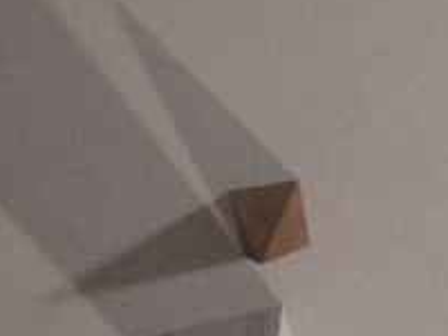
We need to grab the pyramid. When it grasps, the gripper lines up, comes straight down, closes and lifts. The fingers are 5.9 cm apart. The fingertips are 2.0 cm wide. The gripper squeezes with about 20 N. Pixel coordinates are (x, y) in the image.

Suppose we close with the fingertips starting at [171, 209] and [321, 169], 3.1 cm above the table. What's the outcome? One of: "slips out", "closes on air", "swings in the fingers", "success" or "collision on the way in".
closes on air
